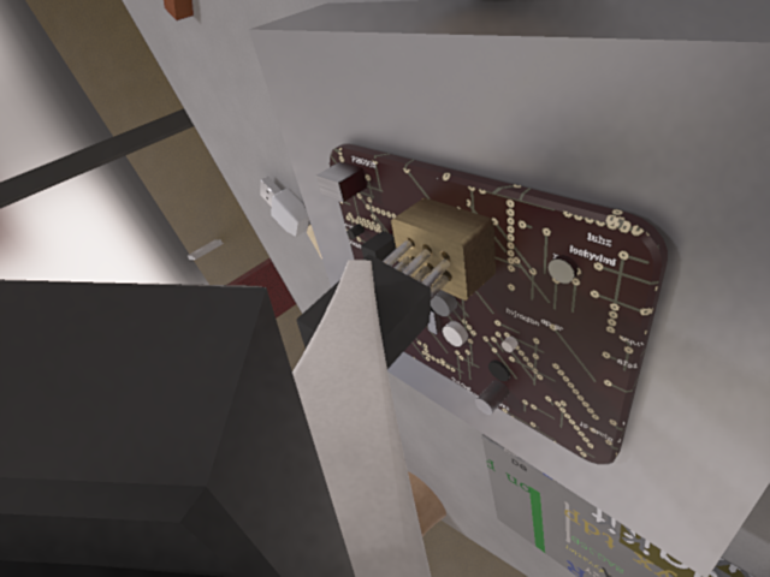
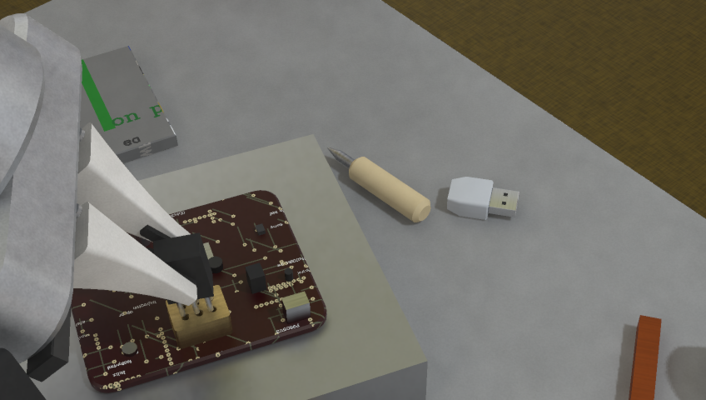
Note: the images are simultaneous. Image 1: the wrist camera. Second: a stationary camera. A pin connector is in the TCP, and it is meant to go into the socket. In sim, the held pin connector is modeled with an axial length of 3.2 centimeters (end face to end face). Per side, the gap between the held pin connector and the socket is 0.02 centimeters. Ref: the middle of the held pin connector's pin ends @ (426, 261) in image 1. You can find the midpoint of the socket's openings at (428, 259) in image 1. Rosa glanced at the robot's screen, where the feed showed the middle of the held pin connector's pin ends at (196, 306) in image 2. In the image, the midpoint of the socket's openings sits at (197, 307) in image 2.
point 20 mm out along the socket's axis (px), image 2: (190, 272)

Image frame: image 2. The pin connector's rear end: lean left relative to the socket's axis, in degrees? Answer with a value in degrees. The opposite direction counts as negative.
+5

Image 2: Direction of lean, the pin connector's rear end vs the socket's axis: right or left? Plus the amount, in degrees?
left, 5°
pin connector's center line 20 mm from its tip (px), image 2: (184, 270)

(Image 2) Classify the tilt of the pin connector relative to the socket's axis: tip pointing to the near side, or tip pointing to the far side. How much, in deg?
near side, 3°

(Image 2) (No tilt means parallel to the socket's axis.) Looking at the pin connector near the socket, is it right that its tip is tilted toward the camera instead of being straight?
Yes
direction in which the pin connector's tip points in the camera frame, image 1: [0.62, -0.62, 0.49]
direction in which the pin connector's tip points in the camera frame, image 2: [0.12, 0.70, 0.70]
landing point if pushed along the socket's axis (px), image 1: (429, 259)
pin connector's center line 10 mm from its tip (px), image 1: (399, 288)
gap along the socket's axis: 0.8 mm
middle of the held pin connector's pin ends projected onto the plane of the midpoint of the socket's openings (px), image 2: (197, 307)
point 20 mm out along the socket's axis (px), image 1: (364, 308)

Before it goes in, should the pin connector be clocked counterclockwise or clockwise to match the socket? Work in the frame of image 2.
counterclockwise

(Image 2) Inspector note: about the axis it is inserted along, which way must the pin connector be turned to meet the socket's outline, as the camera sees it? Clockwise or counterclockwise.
counterclockwise

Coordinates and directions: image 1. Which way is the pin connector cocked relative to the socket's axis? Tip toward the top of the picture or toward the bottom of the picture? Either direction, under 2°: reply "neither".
up

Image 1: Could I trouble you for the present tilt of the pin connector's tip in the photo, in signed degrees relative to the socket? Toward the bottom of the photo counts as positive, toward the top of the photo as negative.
-6°
